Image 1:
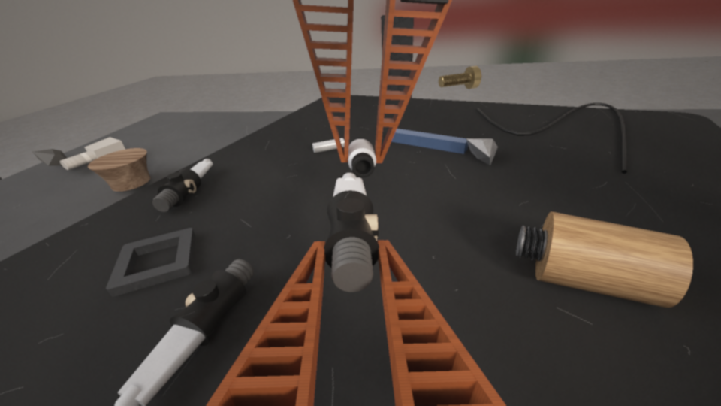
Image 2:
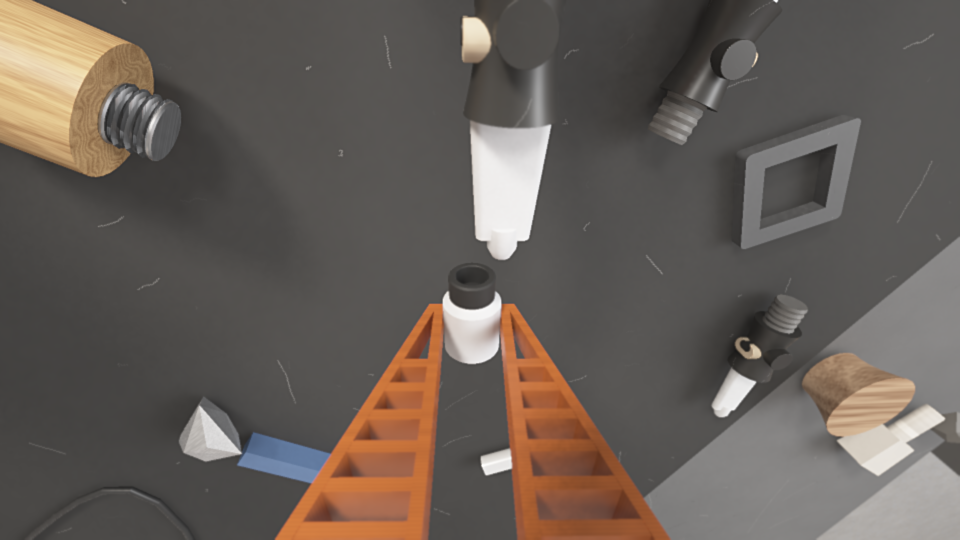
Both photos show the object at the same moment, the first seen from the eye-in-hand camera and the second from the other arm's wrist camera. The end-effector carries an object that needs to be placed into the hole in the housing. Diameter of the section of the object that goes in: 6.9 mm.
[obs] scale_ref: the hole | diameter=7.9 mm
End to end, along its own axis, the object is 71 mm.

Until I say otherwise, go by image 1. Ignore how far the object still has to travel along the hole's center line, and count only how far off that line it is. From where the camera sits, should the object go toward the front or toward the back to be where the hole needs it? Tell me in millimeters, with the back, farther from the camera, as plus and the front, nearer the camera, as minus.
-2.8 mm
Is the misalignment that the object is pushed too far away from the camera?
Yes
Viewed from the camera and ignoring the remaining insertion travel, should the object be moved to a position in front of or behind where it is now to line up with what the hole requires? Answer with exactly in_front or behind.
in_front
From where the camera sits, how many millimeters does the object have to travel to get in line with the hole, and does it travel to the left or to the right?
7.4 mm, to the right
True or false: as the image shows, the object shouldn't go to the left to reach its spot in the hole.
True
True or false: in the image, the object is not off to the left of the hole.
False
